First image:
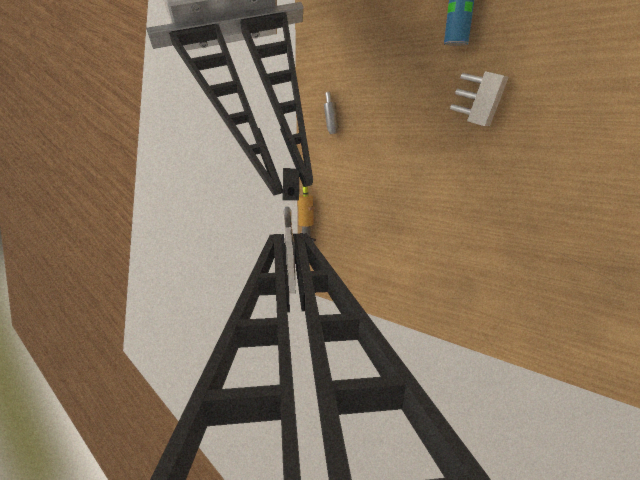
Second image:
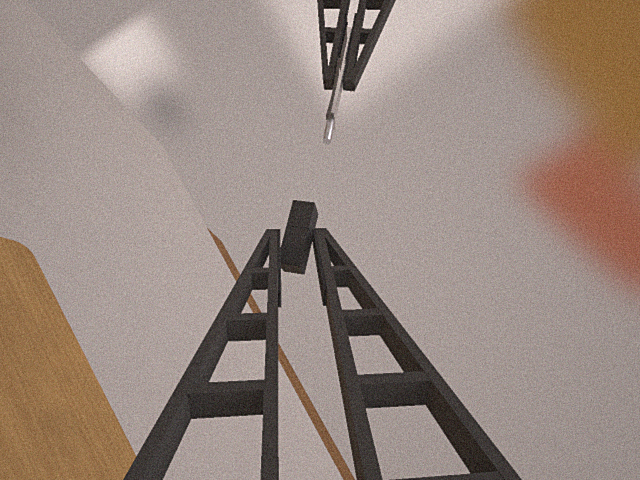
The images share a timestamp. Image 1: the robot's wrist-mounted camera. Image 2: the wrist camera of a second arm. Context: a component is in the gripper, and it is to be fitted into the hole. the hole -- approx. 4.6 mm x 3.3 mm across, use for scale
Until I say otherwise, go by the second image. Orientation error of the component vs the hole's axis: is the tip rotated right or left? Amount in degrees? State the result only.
right, 1°
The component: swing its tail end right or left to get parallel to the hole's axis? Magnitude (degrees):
right, 1°
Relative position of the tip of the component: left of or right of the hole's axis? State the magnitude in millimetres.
right, 1.7 mm
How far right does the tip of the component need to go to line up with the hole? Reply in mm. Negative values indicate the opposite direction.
-1.7
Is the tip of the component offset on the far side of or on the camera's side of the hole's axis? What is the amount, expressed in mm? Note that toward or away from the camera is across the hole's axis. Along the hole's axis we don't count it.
camera's side, 1.8 mm
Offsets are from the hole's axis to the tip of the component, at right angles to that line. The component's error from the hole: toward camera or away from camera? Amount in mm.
Toward camera, 1.8 mm.
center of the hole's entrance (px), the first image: x=291, y=191
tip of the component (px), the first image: x=286, y=211
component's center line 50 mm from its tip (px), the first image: x=291, y=271
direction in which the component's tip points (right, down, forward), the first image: [-0.10, -0.44, 0.89]
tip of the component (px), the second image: x=326, y=141
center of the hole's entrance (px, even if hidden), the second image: x=306, y=207
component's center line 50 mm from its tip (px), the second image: x=346, y=45
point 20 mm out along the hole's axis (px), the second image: x=317, y=160
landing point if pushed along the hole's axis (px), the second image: x=311, y=206
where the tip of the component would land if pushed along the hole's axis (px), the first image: x=286, y=188
